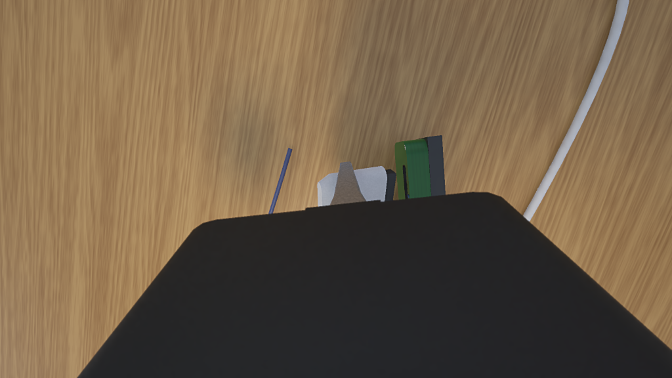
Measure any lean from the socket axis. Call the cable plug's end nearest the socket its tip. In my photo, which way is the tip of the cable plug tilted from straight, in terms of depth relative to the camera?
Away from the camera

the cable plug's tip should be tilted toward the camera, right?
yes

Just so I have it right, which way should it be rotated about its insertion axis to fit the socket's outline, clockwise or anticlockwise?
Anticlockwise

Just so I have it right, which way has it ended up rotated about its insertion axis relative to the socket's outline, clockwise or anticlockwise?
Clockwise

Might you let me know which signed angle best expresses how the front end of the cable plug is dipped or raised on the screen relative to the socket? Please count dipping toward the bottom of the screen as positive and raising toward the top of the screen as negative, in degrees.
-4°
